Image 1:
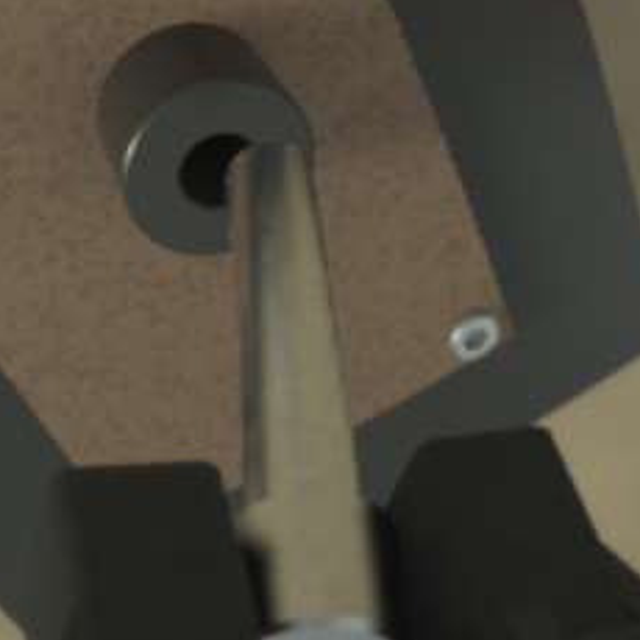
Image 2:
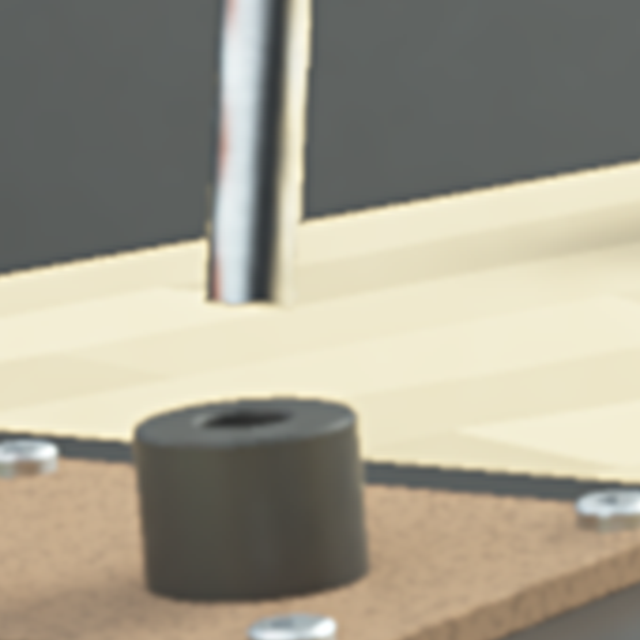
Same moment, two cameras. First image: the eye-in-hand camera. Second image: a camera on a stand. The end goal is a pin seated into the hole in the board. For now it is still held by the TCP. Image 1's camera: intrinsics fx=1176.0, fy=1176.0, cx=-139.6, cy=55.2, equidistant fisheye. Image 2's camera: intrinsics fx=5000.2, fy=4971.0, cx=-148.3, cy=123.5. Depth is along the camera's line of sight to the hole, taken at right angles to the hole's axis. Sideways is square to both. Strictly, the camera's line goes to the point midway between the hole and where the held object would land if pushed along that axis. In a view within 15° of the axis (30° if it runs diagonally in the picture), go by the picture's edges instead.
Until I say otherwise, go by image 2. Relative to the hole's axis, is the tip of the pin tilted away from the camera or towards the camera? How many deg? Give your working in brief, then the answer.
If it were straight, the pin would be seen about 80° from end-on
It's seen about 93° from end-on
Its back end leans 93 - 80 = 13° away from the camera, so its tip points towards the camera
Answer: towards, 13°

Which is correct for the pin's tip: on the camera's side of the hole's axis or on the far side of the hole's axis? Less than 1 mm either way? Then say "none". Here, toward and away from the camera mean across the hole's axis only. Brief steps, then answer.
Image 2: tip at x=248, y=305, hole at x=244, y=418
Image 1: tip at x=269, y=177, hole at x=221, y=172
Let g be the gap along the axis, d the offset away from image 2's camera, and s the offset to the right in image 2
s ≈ 1.2 mm
In image 2 it looks 9.3 mm out along the axis: 0.98 g + 0.2 d = 9.3
In image 1 it looks 3.4 mm across the axis (right is positive): -0.78 d - 0.62 s = 3.4
Solving: g = 10.6 mm, d = -5.3 mm
Answer: camera's side

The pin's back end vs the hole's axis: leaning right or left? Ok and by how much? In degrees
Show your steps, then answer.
Tip at x=248, y=305
20 mm back along its center line: x=260, y=65
If it were straight, that would be at x=228, y=66
The difference has a component of 32.3 px right
At about 12.2 px/mm, that's 32.3 / 12.2 = 2.6 mm
Its back end leans asin(2.6 / 20) = 7° that way, so its tip points left
Answer: right, 7°
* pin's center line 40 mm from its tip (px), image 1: x=306, y=594
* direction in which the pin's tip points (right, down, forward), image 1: [0.20, -0.54, 0.82]
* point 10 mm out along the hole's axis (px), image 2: x=234, y=301
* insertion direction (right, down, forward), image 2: [0.09, 0.99, 0.13]
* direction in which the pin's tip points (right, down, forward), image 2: [-0.06, 1.00, -0.08]
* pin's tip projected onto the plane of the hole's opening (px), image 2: x=259, y=429
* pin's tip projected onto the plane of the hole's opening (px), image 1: x=234, y=121
